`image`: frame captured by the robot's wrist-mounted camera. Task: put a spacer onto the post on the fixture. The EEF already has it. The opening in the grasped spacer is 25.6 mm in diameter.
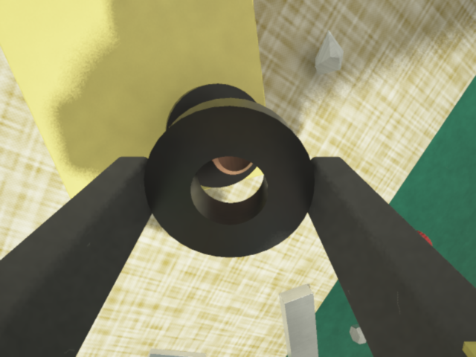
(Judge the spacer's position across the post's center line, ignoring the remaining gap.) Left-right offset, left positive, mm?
5 mm
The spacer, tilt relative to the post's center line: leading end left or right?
right
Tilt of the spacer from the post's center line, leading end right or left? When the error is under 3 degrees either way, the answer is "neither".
right
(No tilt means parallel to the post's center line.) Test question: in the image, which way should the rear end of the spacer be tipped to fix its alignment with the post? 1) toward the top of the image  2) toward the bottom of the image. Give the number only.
1
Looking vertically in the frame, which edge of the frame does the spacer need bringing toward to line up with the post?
The top edge
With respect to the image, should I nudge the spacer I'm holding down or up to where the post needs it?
up
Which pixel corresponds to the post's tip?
[236, 153]
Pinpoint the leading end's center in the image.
[230, 173]
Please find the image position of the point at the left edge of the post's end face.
[217, 154]
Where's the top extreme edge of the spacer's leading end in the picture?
[229, 98]
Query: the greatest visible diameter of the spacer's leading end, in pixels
146 px
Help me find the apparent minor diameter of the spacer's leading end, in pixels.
134 px
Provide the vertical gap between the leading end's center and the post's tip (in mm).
9 mm
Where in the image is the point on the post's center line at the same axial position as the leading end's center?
[242, 158]
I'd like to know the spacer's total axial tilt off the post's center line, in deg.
16 degrees
